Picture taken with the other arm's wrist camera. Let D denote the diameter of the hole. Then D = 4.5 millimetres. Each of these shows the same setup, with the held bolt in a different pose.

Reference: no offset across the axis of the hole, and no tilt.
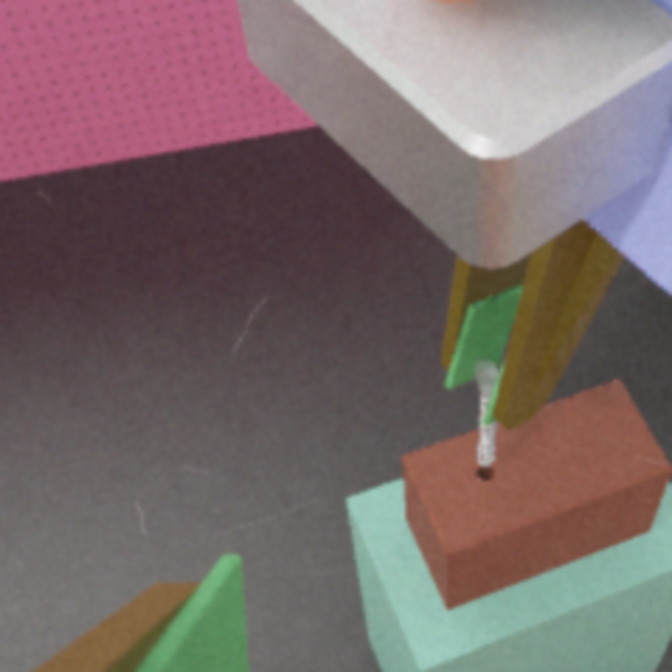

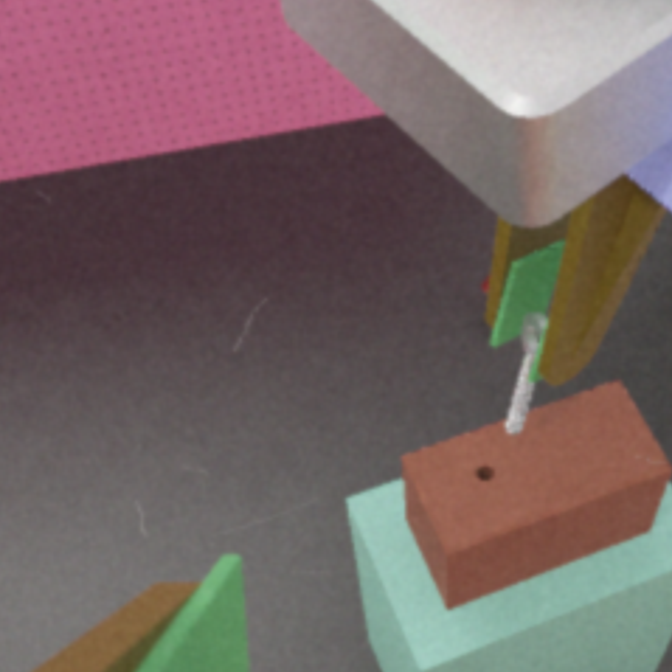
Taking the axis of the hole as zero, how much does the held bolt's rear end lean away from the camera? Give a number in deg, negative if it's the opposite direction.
+6
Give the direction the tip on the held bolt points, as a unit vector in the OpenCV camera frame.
[-0.16, 0.55, 0.82]

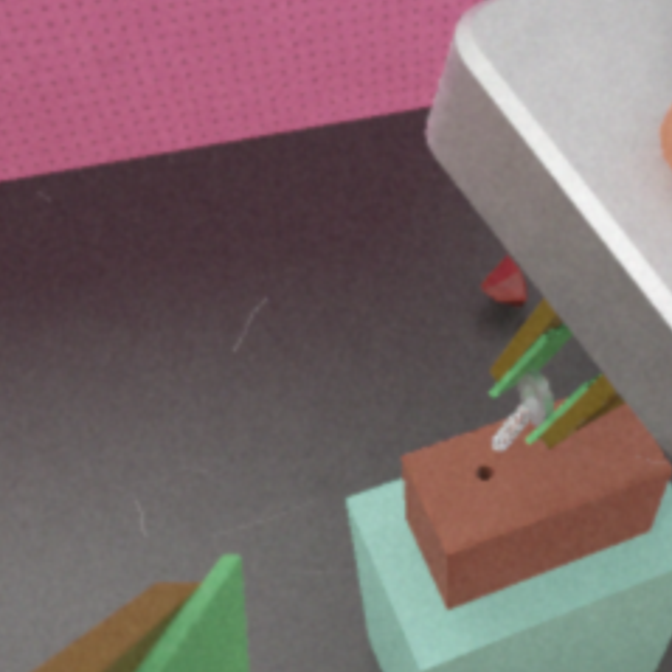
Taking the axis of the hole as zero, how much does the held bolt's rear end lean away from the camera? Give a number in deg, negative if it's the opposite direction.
-13
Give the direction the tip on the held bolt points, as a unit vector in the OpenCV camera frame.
[-0.25, 0.25, 0.94]

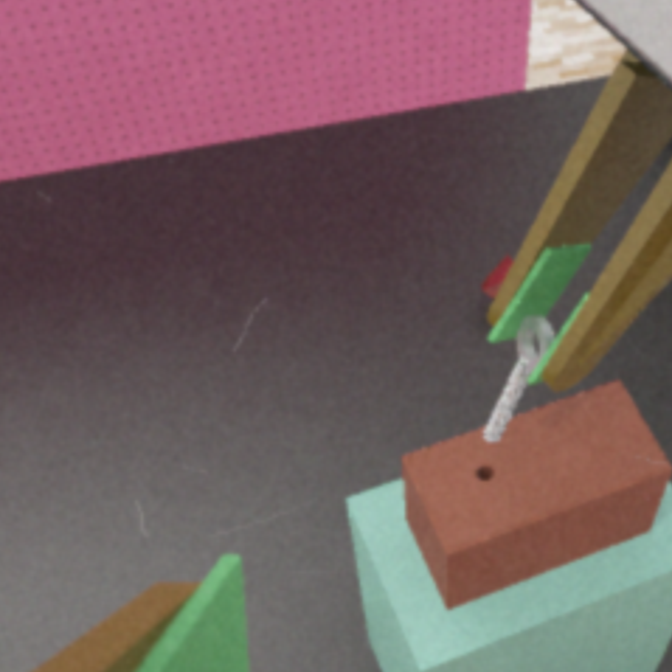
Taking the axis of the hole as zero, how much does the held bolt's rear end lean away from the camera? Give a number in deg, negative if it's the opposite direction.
+7
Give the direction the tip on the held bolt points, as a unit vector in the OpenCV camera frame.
[-0.30, 0.55, 0.78]

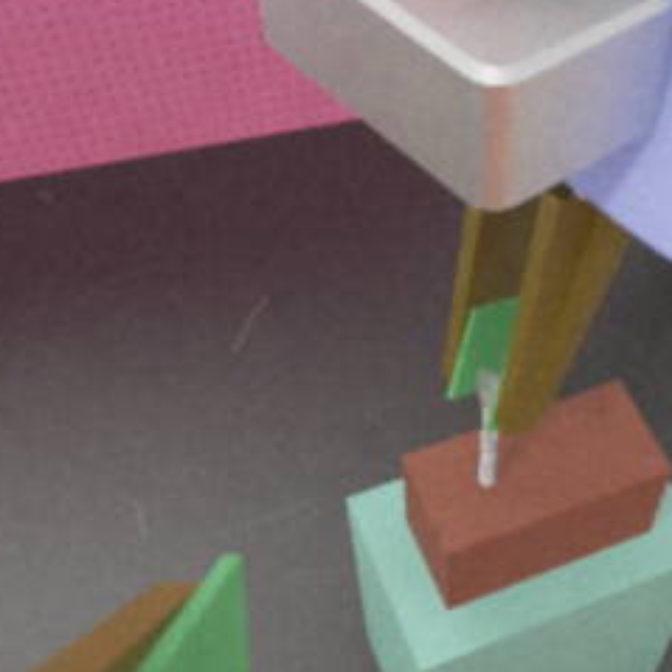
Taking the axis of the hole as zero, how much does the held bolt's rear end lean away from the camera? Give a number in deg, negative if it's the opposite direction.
+7
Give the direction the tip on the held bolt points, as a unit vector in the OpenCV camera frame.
[-0.04, 0.58, 0.81]
